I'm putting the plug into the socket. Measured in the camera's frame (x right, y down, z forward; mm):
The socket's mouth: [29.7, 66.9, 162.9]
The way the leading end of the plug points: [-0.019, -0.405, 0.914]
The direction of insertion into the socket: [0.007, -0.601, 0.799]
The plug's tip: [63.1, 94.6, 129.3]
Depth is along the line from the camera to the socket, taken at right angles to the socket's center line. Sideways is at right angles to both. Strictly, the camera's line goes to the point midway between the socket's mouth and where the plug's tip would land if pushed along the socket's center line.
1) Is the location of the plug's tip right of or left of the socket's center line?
Right
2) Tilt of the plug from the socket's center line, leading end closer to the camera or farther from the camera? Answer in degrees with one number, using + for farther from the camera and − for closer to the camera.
12
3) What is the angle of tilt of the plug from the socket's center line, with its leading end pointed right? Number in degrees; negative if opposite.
-5
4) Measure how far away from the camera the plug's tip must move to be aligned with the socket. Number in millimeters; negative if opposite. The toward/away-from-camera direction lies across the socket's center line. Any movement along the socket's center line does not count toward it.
-11.6
